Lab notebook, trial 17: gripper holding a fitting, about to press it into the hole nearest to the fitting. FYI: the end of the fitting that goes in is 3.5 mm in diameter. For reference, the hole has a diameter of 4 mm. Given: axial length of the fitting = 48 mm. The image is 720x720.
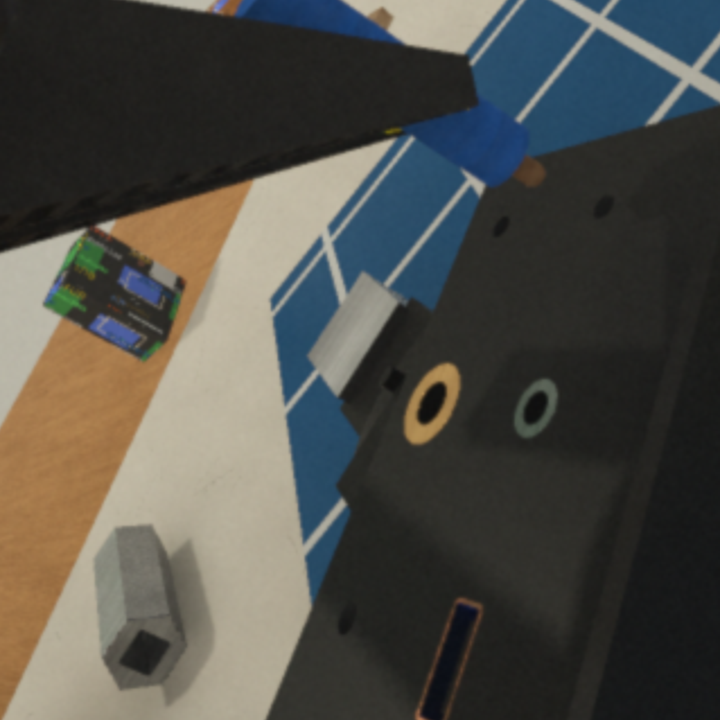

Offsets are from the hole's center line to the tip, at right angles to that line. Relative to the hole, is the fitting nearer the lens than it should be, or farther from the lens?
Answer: Farther
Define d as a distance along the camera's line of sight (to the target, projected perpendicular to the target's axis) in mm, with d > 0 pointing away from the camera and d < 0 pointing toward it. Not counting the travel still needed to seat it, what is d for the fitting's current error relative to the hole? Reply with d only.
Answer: 1.0
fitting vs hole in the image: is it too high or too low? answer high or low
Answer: low
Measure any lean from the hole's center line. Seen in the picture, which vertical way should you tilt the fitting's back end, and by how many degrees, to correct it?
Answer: Up, 2°
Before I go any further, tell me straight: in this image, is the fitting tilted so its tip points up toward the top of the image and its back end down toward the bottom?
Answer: Yes
